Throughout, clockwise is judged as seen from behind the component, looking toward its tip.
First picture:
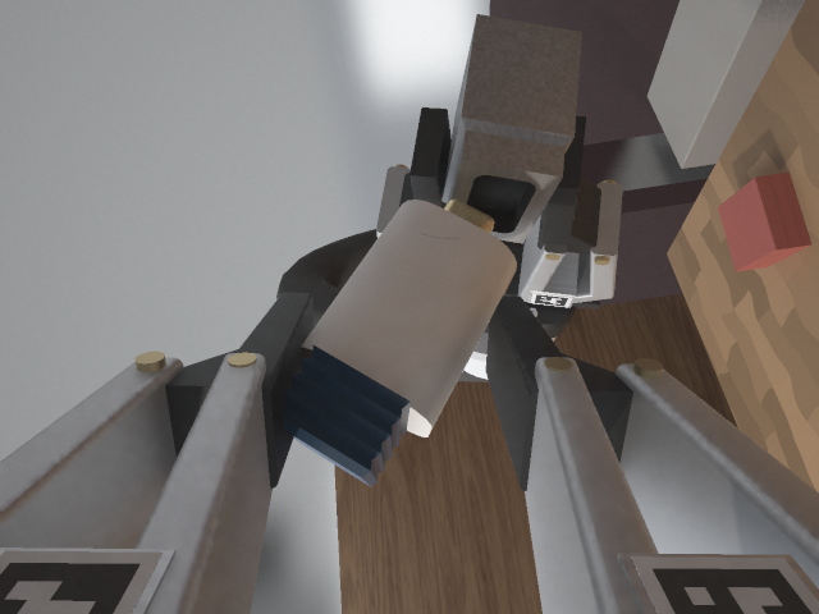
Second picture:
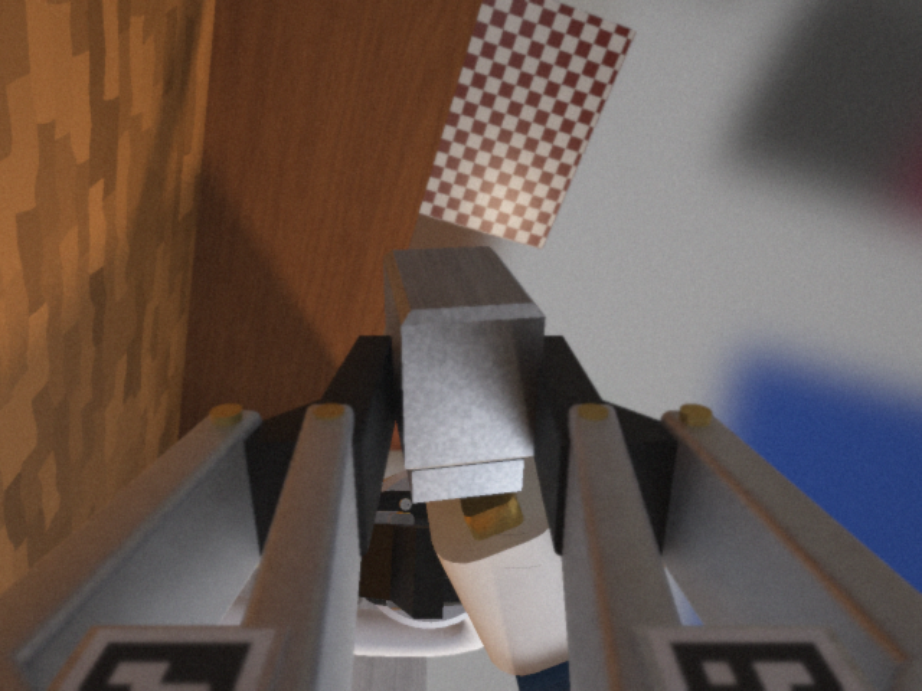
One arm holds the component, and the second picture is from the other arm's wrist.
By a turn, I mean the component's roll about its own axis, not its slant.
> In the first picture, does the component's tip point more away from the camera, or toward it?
away
